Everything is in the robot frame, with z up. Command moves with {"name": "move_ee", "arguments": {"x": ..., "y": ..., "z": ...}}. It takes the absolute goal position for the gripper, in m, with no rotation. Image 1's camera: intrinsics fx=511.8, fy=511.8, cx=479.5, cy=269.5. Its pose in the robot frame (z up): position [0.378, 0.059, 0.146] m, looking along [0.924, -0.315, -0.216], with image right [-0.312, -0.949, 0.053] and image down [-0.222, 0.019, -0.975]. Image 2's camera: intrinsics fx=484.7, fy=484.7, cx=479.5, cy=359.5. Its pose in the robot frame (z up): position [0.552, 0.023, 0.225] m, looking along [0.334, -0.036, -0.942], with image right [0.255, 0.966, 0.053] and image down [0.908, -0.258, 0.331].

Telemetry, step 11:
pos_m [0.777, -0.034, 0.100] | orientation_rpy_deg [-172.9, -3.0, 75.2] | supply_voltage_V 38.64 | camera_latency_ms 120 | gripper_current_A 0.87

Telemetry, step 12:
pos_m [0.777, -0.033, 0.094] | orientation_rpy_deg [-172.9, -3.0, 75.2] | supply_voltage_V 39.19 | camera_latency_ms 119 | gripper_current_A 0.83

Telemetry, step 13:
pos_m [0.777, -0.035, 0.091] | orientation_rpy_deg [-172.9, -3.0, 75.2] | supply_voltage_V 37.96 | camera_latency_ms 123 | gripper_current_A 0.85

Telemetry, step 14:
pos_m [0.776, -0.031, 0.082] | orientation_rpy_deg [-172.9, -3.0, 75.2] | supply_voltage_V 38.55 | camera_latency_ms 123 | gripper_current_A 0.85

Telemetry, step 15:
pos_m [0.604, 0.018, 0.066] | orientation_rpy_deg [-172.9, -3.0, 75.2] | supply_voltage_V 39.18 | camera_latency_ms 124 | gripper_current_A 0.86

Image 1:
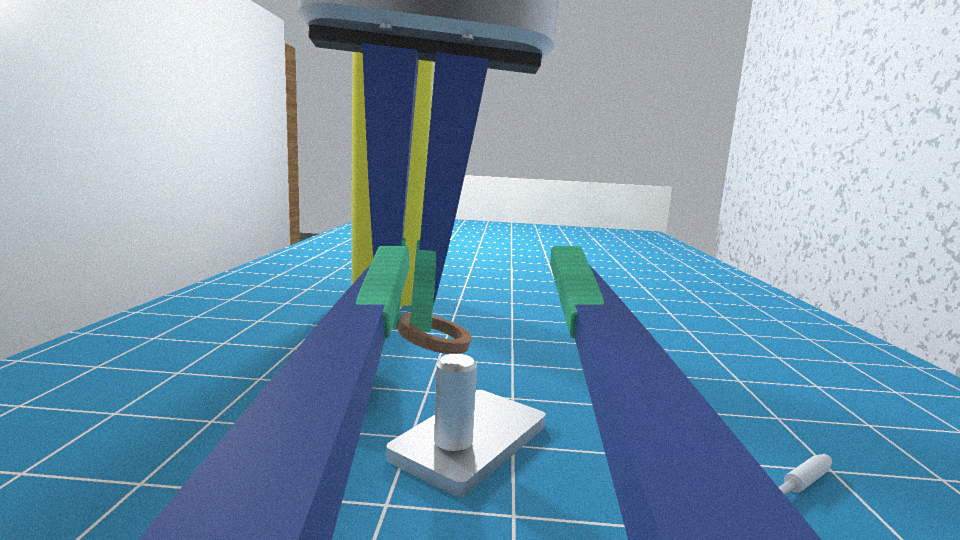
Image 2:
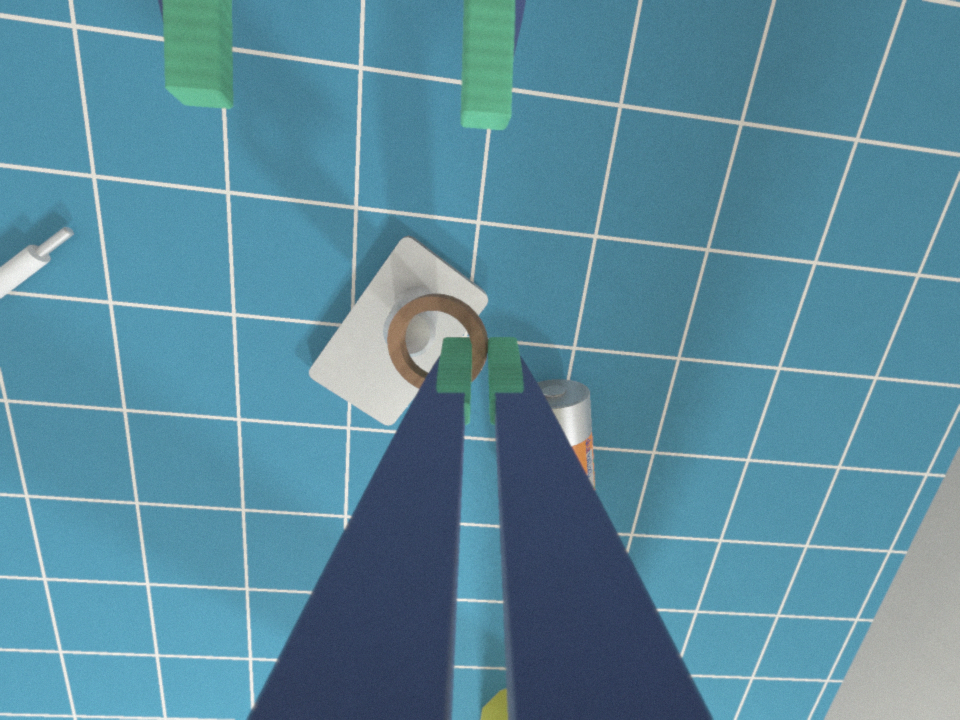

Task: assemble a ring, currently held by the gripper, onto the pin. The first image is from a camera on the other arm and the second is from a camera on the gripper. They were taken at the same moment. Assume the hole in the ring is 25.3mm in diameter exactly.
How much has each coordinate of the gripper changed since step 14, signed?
[-0.172, 0.049, -0.016]

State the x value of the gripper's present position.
0.604

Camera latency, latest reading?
124 ms

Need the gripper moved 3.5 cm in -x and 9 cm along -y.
{"name": "move_ee", "arguments": {"x": 0.569, "y": -0.072, "z": 0.066}}

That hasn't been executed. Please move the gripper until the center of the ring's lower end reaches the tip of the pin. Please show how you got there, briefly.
Now at [0.604, 0.018, 0.066]
Move by [-0.003, -0.011, -0.011]
x: 0.604 - 0.003 = 0.601
y: 0.018 - 0.011 = 0.007
z: 0.066 - 0.011 = 0.055
Answer: {"name": "move_ee", "arguments": {"x": 0.601, "y": 0.007, "z": 0.055}}
